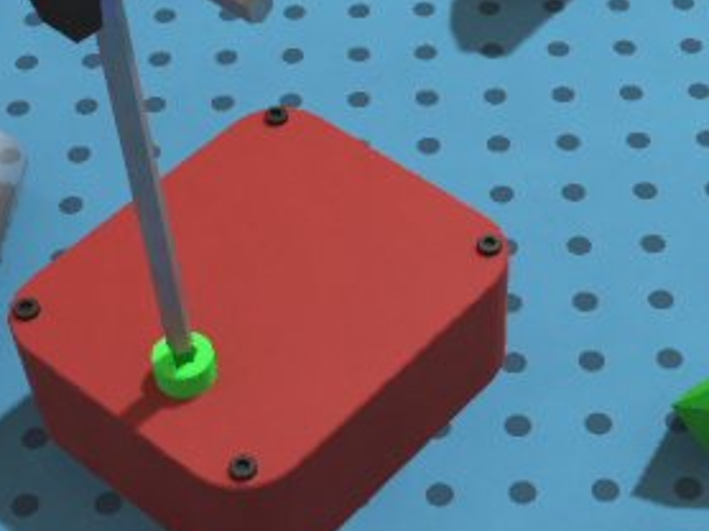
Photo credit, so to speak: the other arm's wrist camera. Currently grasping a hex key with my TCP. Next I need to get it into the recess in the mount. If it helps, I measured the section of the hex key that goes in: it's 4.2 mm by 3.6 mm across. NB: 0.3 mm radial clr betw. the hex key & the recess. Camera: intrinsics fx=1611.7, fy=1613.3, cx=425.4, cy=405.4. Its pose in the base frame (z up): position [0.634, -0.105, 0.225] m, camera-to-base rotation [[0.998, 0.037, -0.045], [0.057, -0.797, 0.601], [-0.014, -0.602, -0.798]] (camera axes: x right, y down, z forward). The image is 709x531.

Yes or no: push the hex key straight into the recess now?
Yes. It's lined up and straight, so guide it straight in.
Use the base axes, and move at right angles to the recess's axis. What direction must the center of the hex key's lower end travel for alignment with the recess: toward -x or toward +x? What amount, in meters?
0.0002 m -x
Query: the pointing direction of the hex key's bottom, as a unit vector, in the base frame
[0.00, 0.01, -1.00]
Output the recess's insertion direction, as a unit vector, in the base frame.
[0.00, 0.00, -1.00]
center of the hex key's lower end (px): (180,344)
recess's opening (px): (181,353)
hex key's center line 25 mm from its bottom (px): (156,233)
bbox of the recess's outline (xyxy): [166, 341, 196, 364]
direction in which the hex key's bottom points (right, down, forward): [0.02, 0.60, 0.80]
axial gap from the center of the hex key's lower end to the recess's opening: 0.0023 m
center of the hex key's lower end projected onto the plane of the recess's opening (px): (182,354)
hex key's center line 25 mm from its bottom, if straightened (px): (156,232)
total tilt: 0°
